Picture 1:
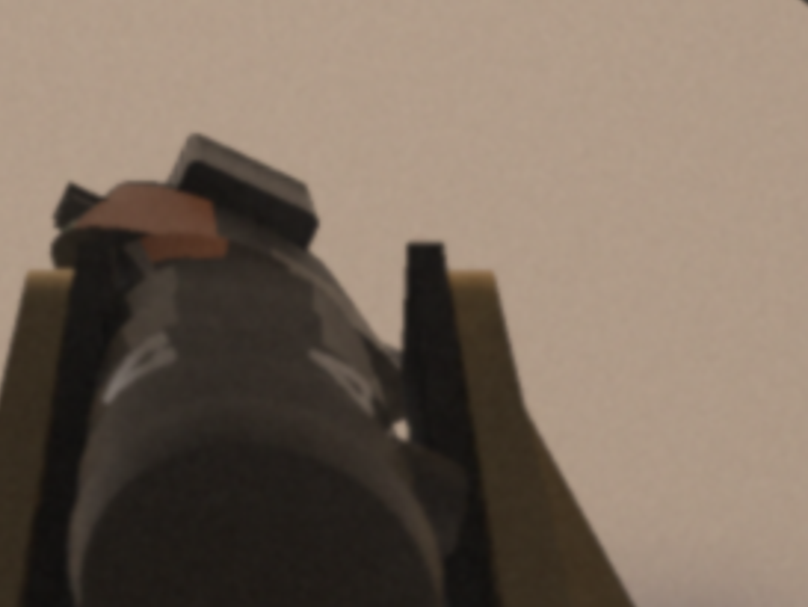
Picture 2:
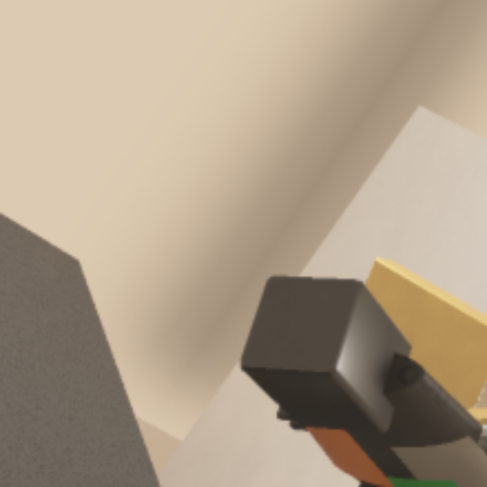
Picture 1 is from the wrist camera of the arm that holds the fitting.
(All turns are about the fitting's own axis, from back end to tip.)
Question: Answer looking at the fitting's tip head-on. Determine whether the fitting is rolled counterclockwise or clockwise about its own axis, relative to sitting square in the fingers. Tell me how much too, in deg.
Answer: counterclockwise, 25°
